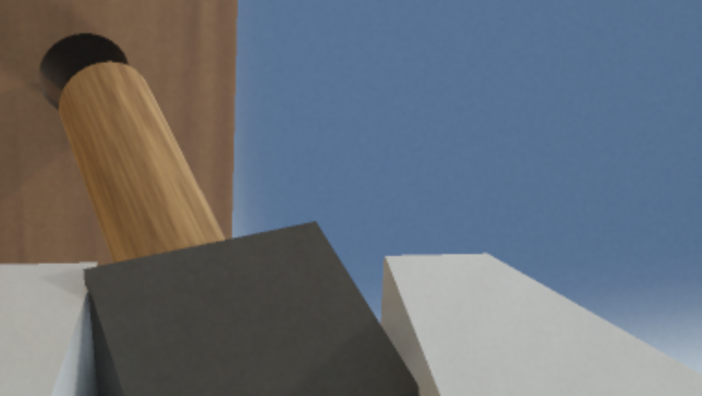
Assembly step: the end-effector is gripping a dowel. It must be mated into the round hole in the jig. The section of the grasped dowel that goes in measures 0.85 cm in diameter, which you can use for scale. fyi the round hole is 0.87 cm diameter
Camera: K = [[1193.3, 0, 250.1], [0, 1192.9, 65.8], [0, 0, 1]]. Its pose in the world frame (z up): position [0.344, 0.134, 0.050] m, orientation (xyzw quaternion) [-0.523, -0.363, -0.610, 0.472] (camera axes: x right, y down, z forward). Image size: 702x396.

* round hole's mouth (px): (84, 75)
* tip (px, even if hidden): (103, 98)
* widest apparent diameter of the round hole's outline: 92 px
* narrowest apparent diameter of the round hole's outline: 83 px
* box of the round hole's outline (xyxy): [38, 33, 129, 116]
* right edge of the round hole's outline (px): (129, 67)
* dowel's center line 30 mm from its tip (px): (191, 304)
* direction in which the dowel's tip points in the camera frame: [-0.31, -0.47, 0.83]
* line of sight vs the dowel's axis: 32°
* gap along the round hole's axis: 4.5 mm
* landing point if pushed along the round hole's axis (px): (99, 79)
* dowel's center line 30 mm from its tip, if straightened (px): (138, 275)

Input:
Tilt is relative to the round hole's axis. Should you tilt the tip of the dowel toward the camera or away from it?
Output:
away

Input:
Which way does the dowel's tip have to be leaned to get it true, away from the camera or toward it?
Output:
Away

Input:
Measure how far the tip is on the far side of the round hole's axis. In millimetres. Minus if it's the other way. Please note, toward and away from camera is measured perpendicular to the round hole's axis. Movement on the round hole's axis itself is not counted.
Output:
0.7

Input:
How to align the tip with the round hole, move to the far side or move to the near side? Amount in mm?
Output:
near side, 0.7 mm

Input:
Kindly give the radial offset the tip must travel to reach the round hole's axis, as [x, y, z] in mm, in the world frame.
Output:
[-0.5, 0.0, -1.4]

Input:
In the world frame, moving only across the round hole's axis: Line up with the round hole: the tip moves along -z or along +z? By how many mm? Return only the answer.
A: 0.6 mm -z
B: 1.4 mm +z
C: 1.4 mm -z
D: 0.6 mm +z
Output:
C

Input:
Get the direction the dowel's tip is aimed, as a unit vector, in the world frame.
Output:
[-0.20, 0.97, -0.13]

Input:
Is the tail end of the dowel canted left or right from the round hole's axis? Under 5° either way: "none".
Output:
right

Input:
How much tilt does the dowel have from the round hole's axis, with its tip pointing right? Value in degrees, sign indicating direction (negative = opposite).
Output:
-6

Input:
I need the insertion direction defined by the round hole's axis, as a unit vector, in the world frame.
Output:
[-0.10, 0.99, 0.00]
